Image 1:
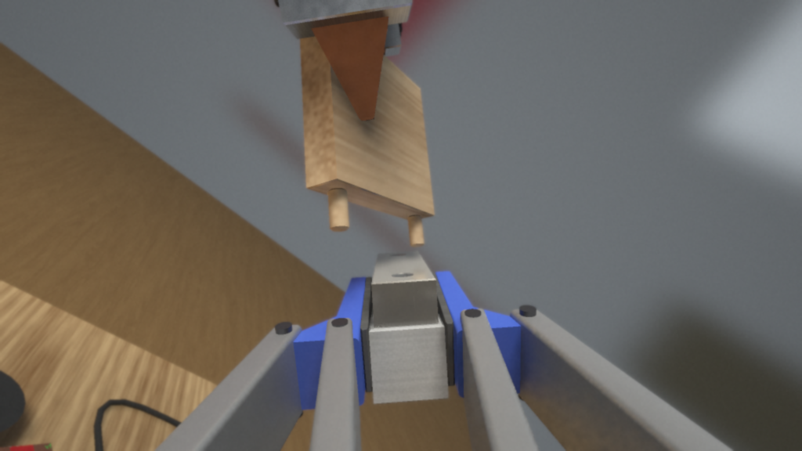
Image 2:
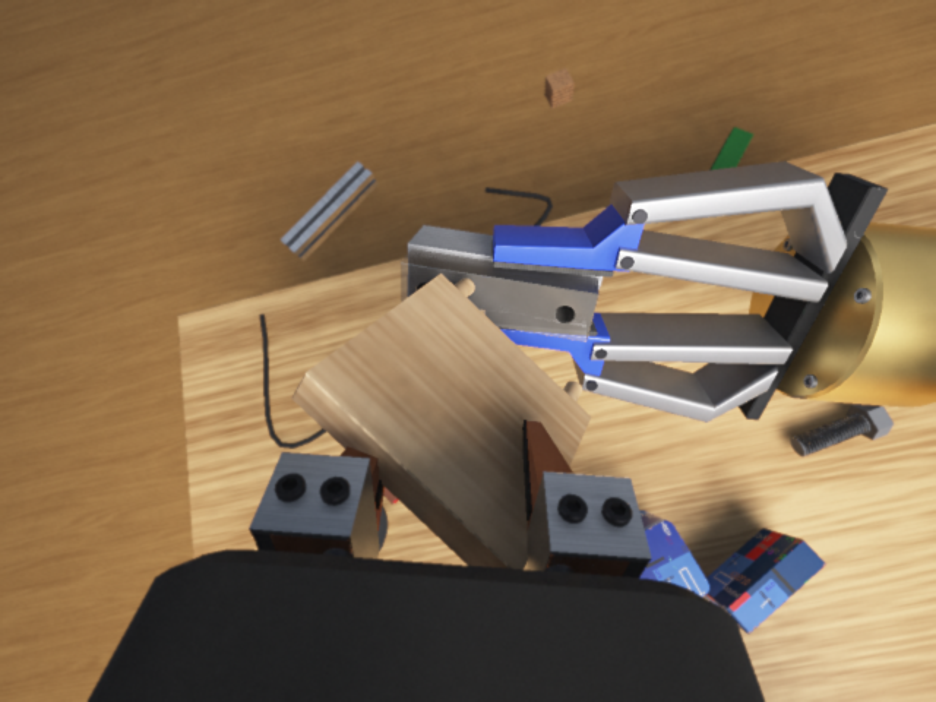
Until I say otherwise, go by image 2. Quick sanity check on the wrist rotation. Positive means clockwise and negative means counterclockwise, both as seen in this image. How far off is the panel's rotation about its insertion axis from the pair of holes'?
31°
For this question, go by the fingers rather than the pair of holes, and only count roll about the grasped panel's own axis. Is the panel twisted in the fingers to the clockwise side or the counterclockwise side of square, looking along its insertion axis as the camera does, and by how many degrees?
the clockwise side, 31 degrees
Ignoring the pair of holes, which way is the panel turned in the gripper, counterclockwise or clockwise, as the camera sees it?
It's turned clockwise in the gripper.
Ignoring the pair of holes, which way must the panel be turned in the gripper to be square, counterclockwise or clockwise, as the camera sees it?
It must be turned counterclockwise in the gripper.
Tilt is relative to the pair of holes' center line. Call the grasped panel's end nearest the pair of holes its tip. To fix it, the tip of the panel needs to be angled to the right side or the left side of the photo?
It needs to be angled to the left side.
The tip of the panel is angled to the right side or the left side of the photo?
It is angled to the right side.
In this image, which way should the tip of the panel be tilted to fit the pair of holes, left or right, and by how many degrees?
Left, 16 degrees
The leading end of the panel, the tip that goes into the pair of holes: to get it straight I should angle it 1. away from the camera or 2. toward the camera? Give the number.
1
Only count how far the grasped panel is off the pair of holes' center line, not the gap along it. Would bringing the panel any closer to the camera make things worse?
No
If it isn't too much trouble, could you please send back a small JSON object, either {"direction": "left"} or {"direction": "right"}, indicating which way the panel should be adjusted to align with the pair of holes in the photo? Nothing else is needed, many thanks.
{"direction": "left"}
